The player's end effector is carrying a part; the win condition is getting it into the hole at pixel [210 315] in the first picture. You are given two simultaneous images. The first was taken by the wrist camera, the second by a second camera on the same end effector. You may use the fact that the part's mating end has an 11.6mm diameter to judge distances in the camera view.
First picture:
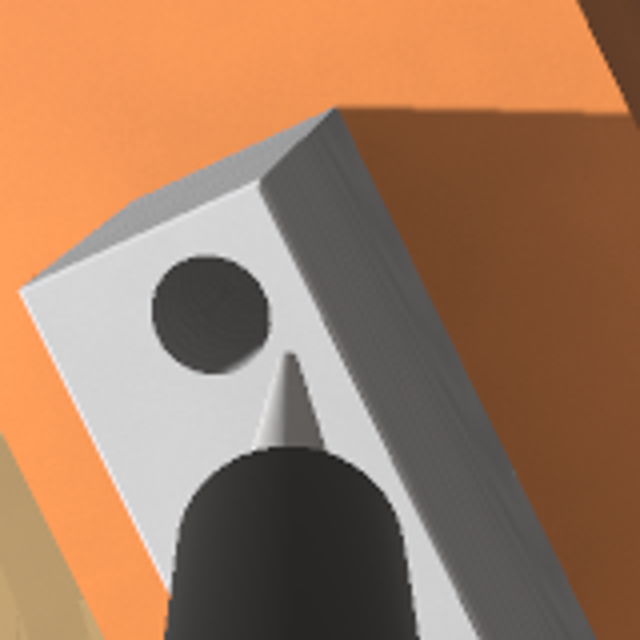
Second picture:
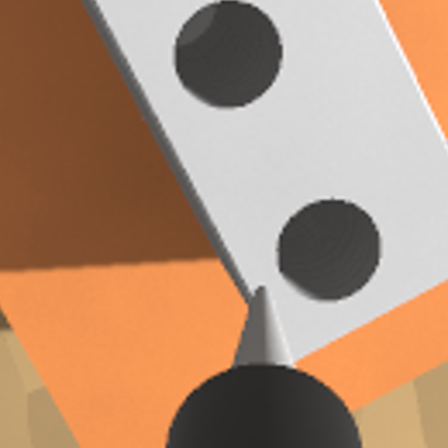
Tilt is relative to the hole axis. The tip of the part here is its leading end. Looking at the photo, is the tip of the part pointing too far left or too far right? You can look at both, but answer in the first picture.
It's pointing too far left.
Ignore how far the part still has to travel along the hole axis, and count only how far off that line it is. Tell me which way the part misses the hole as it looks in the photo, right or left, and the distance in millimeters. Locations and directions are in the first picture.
Right, 14 millimeters
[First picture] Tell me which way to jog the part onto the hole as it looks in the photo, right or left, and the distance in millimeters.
Left, 14 millimeters
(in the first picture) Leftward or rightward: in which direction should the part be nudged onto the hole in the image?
Leftward
